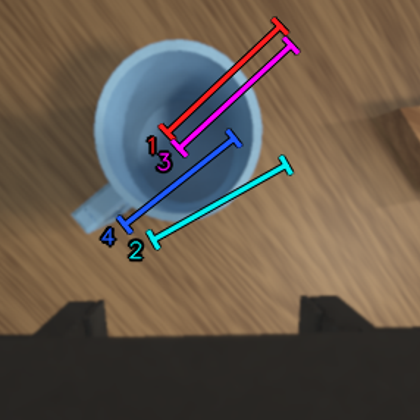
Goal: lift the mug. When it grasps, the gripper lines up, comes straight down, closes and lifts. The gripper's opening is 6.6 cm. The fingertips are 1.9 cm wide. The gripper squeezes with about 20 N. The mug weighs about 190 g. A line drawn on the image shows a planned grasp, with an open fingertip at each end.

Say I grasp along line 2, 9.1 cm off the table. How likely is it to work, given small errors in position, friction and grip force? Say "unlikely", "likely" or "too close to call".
unlikely
